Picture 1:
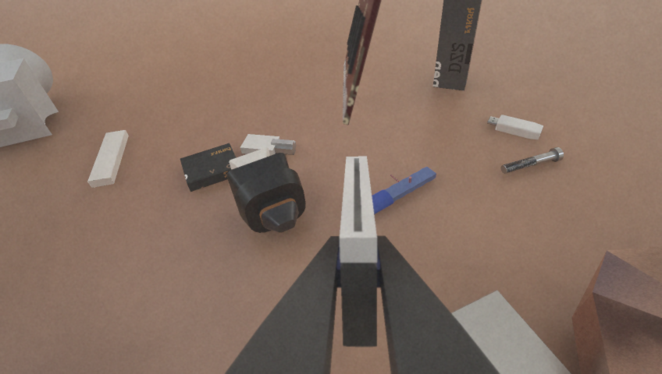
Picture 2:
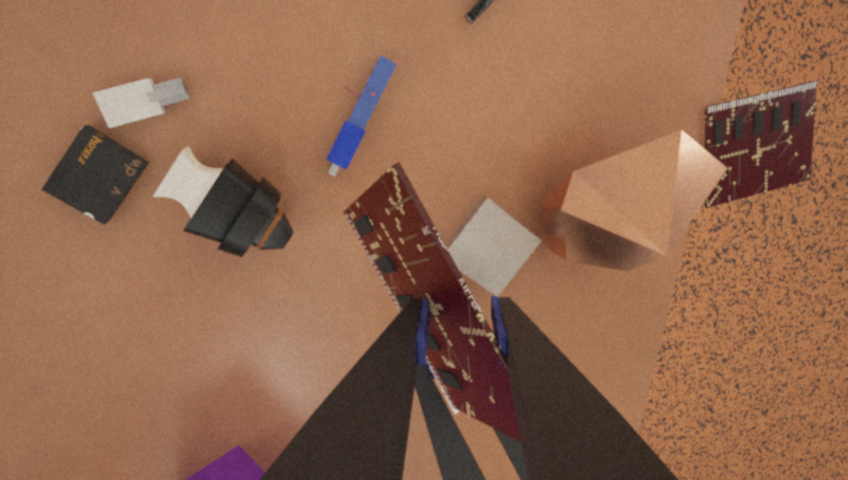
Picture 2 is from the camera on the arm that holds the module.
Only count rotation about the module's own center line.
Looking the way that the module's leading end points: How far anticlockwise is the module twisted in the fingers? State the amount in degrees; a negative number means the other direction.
30
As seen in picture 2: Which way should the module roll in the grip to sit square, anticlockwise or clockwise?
Clockwise
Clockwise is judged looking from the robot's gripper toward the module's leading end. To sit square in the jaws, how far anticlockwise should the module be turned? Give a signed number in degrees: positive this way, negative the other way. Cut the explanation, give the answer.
-30
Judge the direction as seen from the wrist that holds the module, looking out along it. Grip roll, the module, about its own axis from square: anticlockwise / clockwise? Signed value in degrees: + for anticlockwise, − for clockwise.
30
